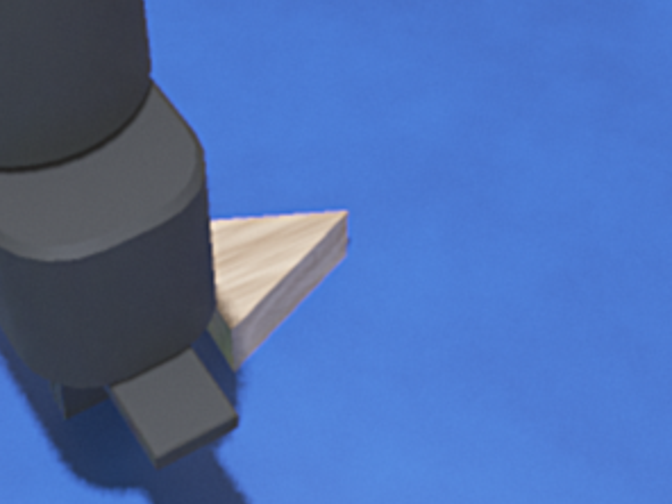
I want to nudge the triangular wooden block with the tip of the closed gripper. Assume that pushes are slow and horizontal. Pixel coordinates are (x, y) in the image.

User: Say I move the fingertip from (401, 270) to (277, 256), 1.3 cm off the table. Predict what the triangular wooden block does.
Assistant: It slides, and turns counterclockwise by about 25° (seen from above).
